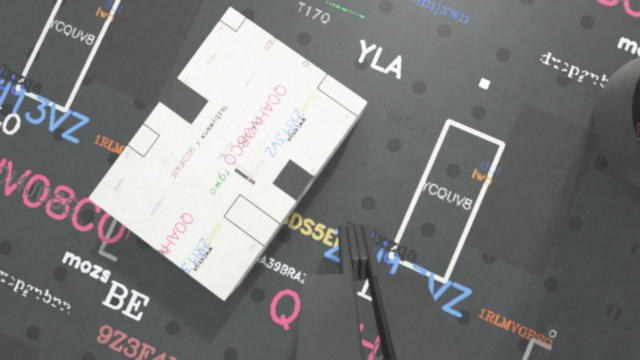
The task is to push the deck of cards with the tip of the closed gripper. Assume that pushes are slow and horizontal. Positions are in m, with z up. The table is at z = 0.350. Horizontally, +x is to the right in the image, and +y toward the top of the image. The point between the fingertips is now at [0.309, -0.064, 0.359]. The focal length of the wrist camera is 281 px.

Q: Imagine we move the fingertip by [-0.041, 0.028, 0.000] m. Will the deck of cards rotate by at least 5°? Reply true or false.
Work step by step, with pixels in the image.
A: The push goes from [353, 233] to [251, 164].
In the image, it goes mostly left.
The center of mass is at [235, 153].
The push's line passes through the center of mass.
Pushing left, through the center of mass, slides it with almost no turn.
Answer: false
